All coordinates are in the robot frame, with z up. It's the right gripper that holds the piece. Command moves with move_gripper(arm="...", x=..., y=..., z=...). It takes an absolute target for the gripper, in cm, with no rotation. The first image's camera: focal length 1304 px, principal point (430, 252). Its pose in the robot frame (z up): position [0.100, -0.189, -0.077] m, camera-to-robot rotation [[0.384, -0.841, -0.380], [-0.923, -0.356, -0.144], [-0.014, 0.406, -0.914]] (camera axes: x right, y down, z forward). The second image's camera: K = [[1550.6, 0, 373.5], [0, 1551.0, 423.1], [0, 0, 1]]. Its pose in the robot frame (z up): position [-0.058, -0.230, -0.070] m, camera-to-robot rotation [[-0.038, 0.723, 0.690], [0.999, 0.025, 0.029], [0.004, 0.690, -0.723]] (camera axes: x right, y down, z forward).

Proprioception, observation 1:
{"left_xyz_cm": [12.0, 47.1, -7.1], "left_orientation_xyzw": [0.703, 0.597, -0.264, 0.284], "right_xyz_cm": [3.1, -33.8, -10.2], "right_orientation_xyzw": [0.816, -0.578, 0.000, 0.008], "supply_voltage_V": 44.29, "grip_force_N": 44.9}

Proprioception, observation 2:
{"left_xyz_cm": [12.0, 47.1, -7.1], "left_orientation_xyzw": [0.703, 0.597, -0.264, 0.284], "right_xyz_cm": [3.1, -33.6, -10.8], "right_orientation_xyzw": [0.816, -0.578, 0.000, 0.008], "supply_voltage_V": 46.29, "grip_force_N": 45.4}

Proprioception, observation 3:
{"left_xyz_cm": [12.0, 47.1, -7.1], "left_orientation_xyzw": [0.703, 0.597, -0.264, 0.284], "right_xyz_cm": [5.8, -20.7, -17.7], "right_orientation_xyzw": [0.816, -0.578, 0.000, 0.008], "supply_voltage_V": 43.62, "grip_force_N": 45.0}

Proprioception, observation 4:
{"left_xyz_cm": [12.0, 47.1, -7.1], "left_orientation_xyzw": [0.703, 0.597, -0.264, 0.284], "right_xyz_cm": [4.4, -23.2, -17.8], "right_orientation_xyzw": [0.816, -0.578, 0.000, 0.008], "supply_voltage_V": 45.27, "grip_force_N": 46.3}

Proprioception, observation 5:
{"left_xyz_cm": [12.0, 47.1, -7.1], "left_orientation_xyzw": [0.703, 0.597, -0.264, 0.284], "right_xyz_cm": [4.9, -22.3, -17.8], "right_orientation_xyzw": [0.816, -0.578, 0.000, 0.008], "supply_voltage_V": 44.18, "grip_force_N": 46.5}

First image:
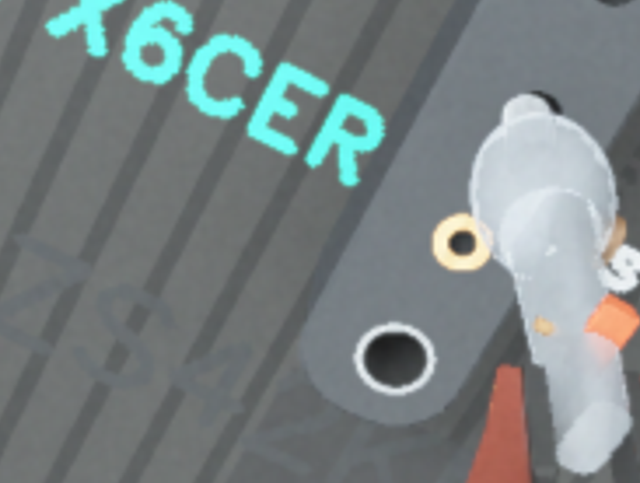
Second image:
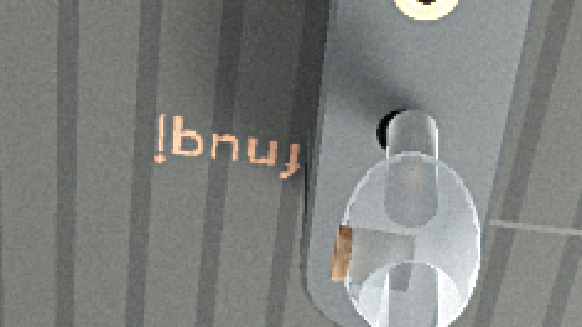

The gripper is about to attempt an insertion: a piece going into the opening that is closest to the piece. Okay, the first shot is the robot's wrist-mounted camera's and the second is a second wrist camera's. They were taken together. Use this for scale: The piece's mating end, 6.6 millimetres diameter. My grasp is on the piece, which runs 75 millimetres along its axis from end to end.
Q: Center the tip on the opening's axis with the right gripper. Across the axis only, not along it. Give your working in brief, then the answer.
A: Now at [4.9, -22.3, -17.8]
Move by [0.1, -0.1, 0.0]
x: 4.9 + 0.1 = 5.0
y: -22.3 - 0.1 = -22.4
z: -17.8 + 0.0 = -17.8
Final answer: move_gripper(arm="right", x=5.0, y=-22.4, z=-17.8)
